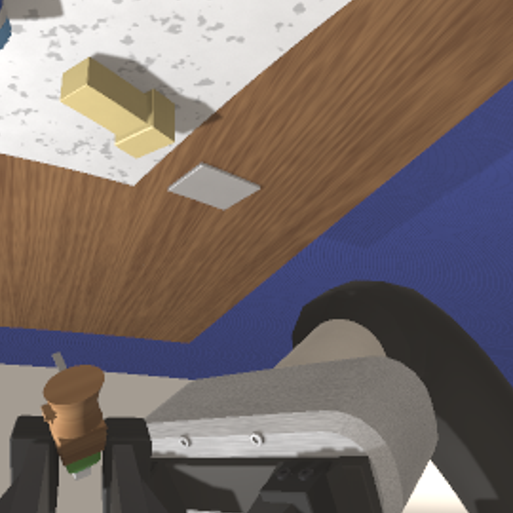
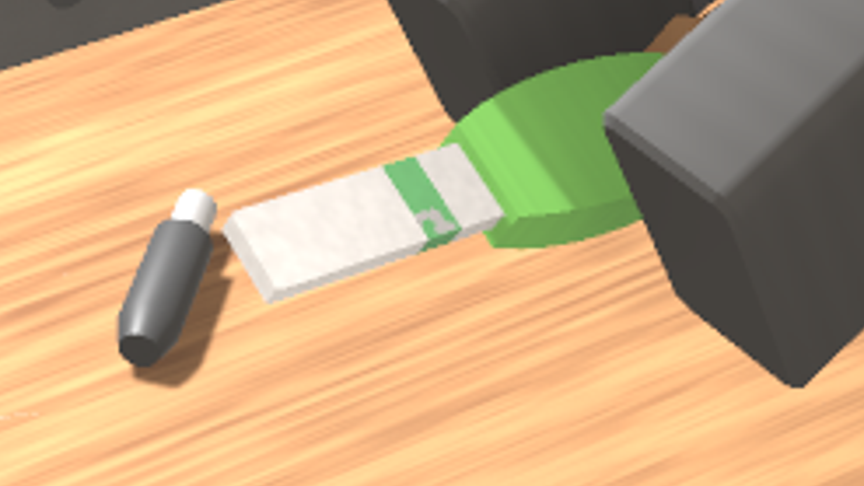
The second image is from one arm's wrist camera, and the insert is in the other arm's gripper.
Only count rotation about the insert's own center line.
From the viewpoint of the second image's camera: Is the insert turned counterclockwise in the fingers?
no
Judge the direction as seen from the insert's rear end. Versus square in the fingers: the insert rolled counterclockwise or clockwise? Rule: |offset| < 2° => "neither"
counterclockwise
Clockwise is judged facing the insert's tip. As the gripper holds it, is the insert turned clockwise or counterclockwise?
clockwise
